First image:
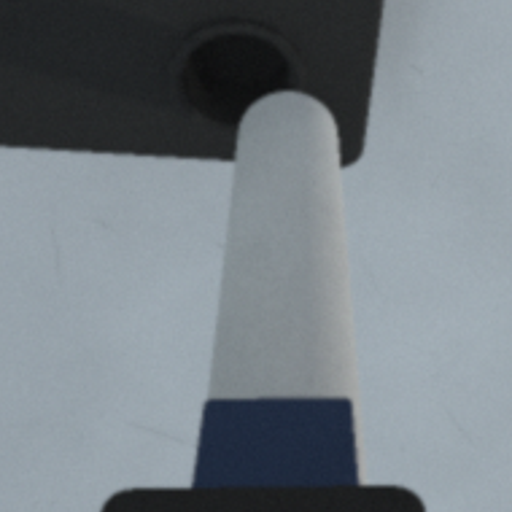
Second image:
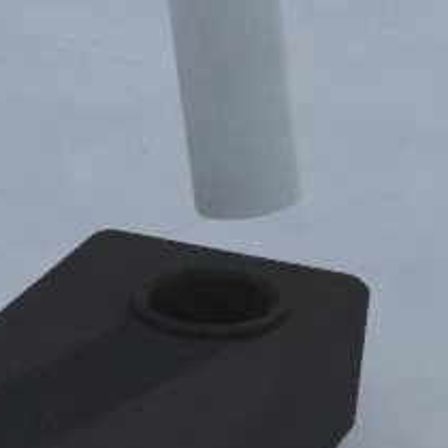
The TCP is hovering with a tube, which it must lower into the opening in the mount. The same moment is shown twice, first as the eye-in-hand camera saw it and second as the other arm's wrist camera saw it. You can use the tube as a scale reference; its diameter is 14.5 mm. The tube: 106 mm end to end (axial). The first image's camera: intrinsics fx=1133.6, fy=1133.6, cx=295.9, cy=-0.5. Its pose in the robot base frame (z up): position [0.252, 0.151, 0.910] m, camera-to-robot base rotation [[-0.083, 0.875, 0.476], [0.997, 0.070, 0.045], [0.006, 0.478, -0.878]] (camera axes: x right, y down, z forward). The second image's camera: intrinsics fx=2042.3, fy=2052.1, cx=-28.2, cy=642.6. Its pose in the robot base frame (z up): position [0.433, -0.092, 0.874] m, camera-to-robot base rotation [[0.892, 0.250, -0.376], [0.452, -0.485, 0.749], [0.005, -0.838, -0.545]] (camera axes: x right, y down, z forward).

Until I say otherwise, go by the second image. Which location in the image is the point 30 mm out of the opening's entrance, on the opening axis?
(226, 74)

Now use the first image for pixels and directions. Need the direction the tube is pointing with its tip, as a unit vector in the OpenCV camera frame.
[0.00, -0.30, 0.96]

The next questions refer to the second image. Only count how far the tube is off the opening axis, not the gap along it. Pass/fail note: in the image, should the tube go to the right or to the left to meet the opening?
To the left

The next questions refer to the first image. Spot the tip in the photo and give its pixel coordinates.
(287, 137)

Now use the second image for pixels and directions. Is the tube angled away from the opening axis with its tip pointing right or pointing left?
Right

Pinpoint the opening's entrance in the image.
(209, 296)

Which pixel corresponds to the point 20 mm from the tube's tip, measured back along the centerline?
(231, 51)

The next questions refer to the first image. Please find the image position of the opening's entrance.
(236, 83)

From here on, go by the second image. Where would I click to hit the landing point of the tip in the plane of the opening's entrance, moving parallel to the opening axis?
(242, 277)

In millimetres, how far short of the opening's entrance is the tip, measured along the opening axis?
11 mm

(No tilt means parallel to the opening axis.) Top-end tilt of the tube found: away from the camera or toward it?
The top end is tilted 2.6° away from the camera.

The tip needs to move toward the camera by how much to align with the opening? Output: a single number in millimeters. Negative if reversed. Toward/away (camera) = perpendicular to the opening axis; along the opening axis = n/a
7

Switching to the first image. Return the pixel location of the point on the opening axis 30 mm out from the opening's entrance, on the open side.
(227, 208)

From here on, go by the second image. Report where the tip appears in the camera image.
(249, 200)

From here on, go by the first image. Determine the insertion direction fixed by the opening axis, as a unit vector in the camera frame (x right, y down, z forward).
[-0.01, -0.48, 0.88]

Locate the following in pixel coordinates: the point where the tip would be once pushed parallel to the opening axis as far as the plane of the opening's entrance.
(287, 96)

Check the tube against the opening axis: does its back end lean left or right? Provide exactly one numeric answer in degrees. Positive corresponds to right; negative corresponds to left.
-0.8
